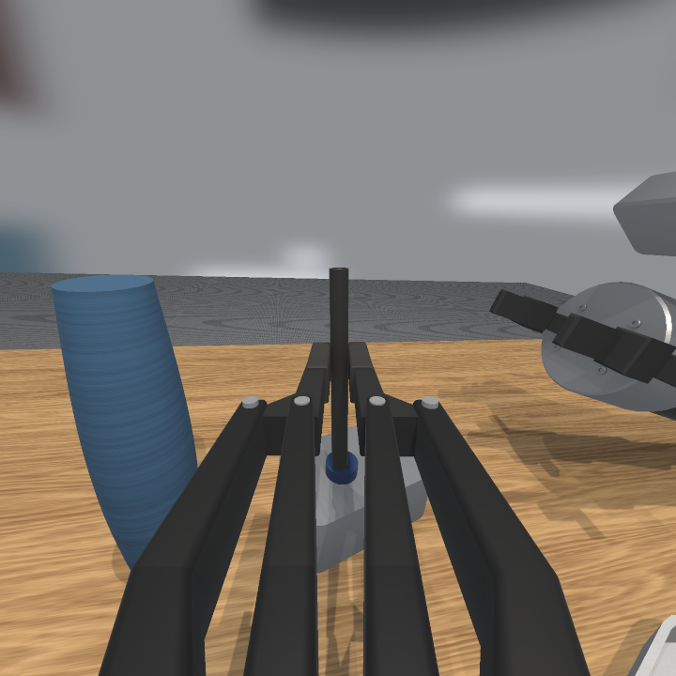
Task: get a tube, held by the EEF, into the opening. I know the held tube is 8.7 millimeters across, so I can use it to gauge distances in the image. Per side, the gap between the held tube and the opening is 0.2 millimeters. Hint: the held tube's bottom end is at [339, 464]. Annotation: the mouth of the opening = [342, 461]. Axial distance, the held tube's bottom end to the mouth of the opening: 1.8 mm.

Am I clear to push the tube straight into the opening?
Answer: No. Swing the tube's rear end 4° right and 5° towards the camera, pivoting on its tip. Shift the tube 1.1 mm right and 3.8 mm away from the camera. Then guide it straight in.
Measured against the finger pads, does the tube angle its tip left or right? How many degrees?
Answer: 0°
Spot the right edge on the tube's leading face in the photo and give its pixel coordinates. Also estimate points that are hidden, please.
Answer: [347, 464]
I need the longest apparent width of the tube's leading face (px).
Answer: 16 px
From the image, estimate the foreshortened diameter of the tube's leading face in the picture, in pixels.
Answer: 11 px
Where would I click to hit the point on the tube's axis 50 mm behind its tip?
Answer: [339, 380]
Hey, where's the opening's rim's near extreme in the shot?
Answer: [341, 468]
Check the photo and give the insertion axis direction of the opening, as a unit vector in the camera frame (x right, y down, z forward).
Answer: [-0.05, 0.93, 0.36]
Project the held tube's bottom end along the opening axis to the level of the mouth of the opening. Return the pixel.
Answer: [339, 466]
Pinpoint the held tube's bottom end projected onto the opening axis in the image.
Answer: [342, 459]
